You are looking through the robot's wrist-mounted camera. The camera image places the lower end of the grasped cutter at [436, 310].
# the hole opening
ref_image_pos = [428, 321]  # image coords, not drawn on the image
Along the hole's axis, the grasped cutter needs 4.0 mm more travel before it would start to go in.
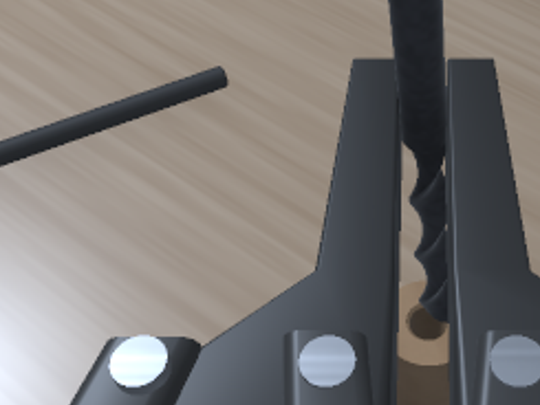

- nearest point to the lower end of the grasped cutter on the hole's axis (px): [429, 307]
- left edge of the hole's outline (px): [409, 320]
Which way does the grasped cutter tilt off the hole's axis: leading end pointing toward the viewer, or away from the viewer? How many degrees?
4.0 degrees away
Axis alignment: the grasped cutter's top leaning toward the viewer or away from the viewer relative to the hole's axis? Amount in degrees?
4.0 degrees toward
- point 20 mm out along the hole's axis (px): [433, 244]
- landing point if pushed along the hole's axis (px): [435, 324]
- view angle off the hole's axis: 30.7 degrees
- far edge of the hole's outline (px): [429, 305]
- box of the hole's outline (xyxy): [409, 305, 447, 338]
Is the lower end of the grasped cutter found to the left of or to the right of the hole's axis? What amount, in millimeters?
1.1 mm right
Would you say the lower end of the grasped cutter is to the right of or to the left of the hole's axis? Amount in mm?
1.1 mm right
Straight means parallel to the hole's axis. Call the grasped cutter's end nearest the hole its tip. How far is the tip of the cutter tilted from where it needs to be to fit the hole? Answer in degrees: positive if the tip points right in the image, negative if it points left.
+3.8°
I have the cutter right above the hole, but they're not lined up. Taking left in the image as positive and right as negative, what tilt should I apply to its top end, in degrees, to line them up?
-3.8°
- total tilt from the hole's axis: 5.5 degrees
